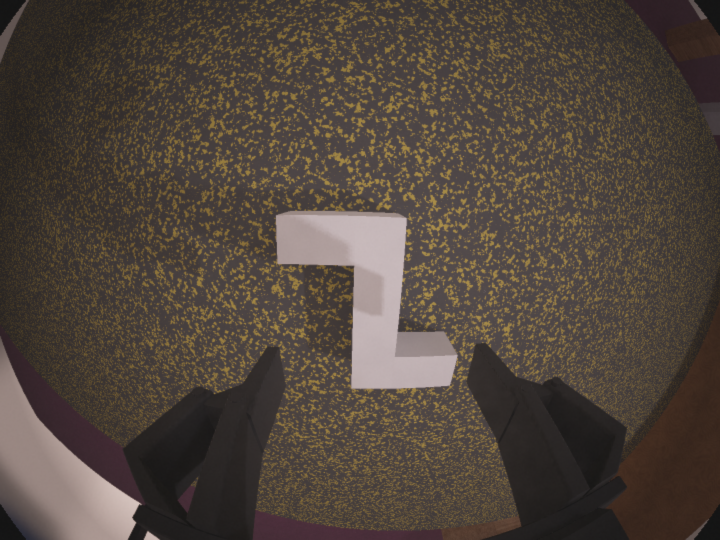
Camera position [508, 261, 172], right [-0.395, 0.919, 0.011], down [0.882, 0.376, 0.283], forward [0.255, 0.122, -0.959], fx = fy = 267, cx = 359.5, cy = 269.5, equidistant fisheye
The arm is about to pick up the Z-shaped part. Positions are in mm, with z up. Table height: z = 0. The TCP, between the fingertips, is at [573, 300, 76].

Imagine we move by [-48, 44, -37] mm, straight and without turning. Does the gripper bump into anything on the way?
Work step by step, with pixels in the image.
Path of the gripper's tip: [379, 370] to [478, 284]
Height above the table: 76 mm to 39 mm
Nothing is in the way.
Answer: No.
